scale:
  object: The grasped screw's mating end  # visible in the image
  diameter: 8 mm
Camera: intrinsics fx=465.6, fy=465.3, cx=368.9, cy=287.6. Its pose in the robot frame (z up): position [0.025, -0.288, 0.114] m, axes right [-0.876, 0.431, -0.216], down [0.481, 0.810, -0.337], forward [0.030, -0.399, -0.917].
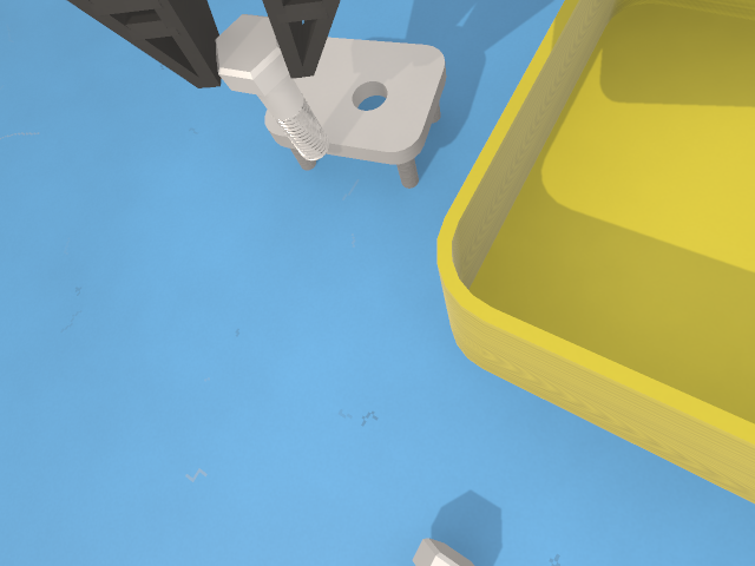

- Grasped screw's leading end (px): x=314, y=146
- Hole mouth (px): x=369, y=95
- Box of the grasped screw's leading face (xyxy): [300, 132, 329, 161]
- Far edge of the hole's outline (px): x=364, y=83
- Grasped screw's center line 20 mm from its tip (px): x=281, y=96
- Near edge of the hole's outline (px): x=375, y=108
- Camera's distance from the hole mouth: 13.0 cm
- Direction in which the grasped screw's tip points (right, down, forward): [0.23, 0.23, 0.95]
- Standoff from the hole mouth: 3.0 mm
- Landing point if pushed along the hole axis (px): x=318, y=154
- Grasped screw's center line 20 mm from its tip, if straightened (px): x=283, y=87

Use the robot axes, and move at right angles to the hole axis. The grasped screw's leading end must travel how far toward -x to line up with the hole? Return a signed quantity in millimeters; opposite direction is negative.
18.8

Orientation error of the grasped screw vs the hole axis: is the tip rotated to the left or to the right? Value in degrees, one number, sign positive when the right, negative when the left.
3

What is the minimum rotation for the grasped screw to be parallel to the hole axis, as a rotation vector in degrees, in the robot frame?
[5, -4, 0]

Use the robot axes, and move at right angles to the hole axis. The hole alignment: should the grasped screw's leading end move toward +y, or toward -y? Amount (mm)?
-y, 8.4 mm

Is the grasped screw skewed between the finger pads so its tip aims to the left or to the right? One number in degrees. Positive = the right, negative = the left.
9

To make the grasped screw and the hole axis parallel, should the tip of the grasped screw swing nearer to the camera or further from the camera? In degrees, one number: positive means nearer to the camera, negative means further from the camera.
6

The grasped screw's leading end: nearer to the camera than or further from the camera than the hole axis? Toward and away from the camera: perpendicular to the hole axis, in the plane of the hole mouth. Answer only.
Nearer

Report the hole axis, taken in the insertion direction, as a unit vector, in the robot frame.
[0.00, 0.00, -1.00]
